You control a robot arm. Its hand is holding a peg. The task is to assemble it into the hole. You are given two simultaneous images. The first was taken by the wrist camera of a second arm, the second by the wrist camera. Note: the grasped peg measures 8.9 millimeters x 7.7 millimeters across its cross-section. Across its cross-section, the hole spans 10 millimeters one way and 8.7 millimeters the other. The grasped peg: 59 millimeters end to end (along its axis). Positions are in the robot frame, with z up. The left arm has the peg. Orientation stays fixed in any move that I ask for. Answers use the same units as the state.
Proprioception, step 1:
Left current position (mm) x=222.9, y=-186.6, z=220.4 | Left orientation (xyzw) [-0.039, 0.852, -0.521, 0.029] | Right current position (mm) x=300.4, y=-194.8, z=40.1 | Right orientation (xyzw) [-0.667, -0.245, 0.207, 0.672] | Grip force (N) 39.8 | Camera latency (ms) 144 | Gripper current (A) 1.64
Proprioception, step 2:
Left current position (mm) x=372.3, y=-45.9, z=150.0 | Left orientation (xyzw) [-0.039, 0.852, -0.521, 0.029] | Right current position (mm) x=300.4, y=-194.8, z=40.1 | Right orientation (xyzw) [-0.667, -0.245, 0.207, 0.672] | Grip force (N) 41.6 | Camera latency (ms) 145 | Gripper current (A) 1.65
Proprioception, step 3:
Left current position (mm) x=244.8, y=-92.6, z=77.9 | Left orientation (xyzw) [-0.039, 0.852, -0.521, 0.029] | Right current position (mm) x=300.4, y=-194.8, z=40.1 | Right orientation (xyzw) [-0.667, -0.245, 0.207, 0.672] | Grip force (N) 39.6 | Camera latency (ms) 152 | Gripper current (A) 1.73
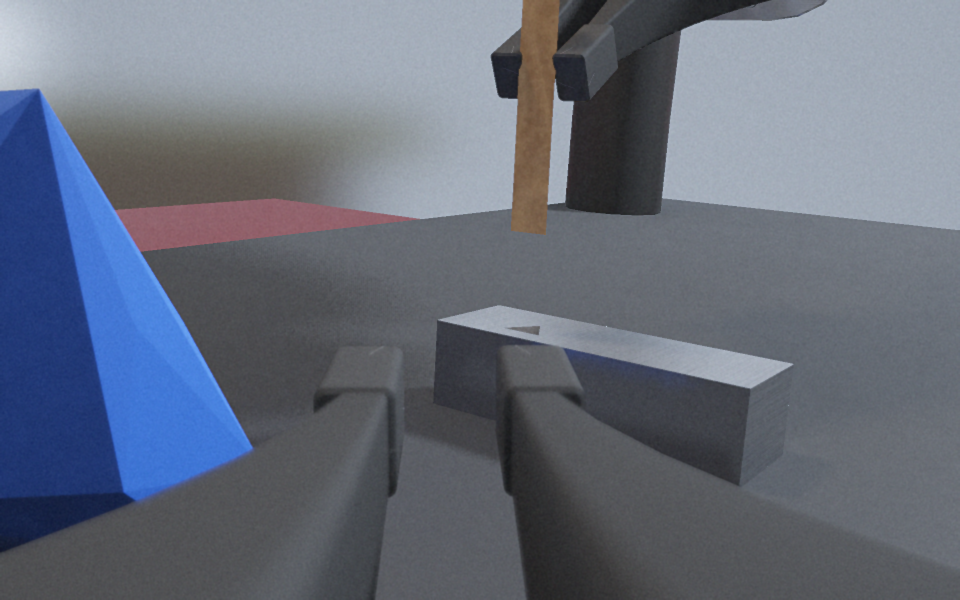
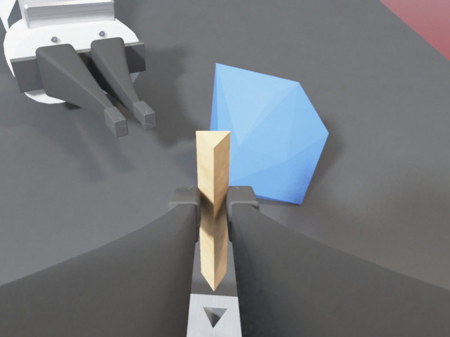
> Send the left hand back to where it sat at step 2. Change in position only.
x=127.5, y=46.7, z=72.1

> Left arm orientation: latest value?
[-0.039, 0.852, -0.521, 0.029]

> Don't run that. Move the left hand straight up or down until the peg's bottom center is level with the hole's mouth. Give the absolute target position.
x=244.8, y=-92.6, z=55.0
